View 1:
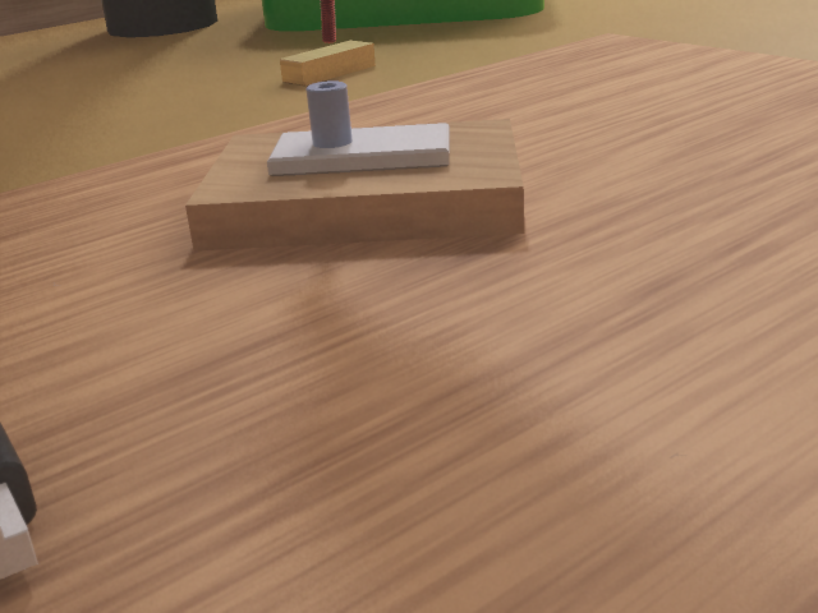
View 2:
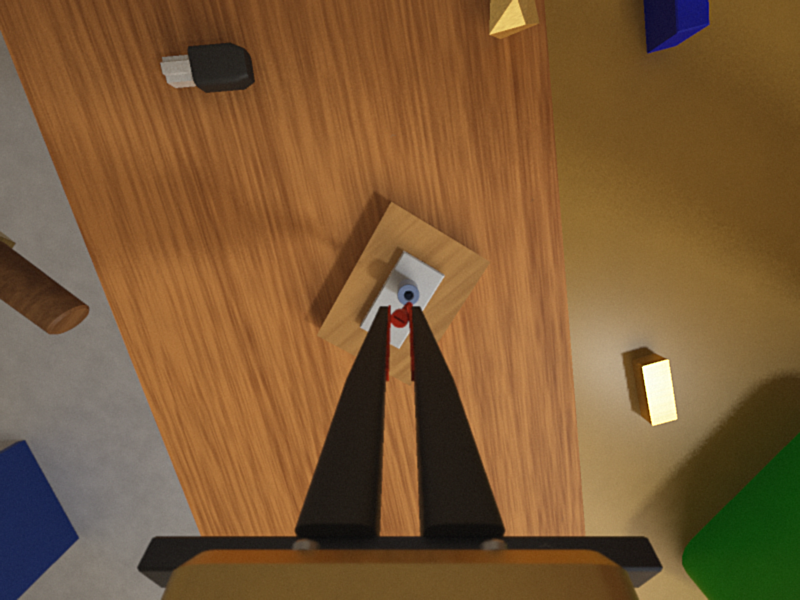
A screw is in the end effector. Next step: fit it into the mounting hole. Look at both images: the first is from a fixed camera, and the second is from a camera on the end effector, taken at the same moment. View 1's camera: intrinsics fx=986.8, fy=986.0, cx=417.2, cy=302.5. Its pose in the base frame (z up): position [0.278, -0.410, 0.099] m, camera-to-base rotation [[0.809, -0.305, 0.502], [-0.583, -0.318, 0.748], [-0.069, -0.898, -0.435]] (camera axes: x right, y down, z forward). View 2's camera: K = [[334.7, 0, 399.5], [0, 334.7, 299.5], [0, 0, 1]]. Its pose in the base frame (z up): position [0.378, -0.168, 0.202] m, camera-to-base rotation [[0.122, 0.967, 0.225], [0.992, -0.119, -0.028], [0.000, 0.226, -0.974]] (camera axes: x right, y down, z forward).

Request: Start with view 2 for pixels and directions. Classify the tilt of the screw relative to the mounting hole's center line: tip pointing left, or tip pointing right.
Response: Right

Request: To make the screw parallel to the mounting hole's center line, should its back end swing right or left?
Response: Right

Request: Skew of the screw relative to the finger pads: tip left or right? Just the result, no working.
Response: Right

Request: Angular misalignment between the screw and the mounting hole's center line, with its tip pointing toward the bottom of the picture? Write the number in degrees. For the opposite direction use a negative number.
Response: 1

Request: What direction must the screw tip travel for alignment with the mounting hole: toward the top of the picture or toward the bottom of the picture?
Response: Up

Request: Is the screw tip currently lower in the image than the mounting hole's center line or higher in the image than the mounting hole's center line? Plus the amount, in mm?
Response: 2 mm lower

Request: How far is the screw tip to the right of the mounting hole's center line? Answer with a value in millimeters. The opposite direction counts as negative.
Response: 0

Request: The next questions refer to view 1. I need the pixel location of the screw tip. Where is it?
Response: [329, 40]

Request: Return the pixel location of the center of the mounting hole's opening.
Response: [326, 85]

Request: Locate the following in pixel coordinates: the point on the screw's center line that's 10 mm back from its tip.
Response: [327, 4]

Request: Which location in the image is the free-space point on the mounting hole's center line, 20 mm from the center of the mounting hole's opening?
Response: [318, 12]

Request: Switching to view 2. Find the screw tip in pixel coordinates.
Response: [409, 305]

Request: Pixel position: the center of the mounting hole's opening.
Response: [408, 295]

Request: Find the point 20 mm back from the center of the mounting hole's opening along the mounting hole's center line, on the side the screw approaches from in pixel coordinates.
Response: [409, 304]

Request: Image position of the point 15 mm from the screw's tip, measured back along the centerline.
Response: [403, 313]

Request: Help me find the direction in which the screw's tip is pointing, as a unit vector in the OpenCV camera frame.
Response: [0.19, -0.21, 0.96]

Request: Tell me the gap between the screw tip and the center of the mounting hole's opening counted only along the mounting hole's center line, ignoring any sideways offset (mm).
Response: 12

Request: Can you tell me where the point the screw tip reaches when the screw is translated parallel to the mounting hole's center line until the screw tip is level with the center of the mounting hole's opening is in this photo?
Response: [408, 299]

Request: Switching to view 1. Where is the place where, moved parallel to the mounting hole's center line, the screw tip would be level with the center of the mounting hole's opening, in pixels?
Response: [333, 84]
